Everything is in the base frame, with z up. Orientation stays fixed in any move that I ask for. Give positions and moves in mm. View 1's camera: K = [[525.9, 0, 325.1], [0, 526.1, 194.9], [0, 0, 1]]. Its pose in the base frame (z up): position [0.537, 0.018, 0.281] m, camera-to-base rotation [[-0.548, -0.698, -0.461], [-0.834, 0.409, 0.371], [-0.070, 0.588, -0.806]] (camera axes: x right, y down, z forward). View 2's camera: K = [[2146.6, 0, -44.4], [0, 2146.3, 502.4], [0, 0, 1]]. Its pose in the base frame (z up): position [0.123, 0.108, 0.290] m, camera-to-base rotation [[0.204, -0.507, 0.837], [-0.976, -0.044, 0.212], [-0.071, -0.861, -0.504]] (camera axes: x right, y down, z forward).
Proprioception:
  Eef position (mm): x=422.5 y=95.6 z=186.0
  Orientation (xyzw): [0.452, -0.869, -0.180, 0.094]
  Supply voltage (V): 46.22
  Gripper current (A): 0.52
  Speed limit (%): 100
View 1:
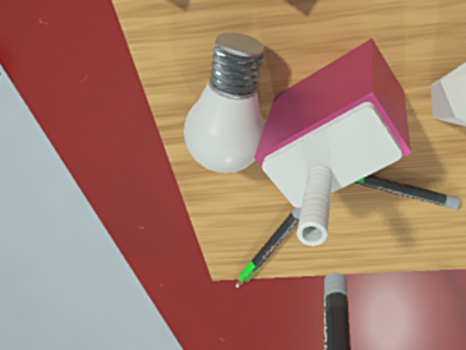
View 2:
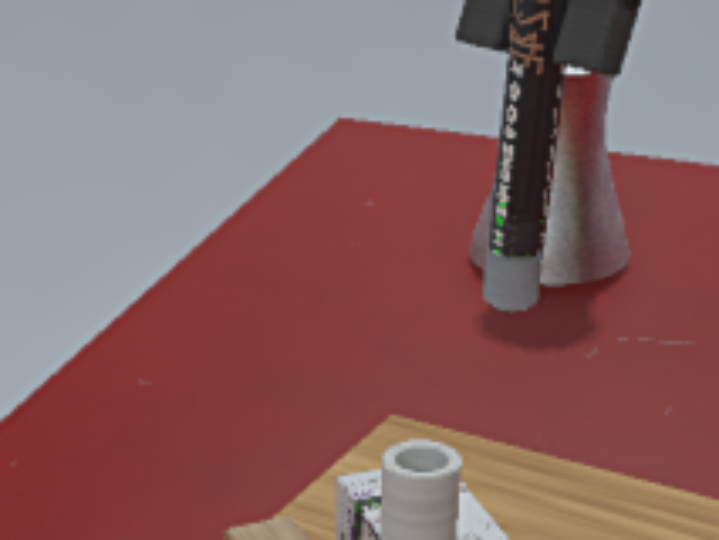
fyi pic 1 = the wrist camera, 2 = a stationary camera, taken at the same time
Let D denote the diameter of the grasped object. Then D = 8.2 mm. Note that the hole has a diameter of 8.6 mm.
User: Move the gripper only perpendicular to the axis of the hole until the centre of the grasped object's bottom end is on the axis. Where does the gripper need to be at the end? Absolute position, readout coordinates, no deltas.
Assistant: x=424.6 y=107.6 z=186.0
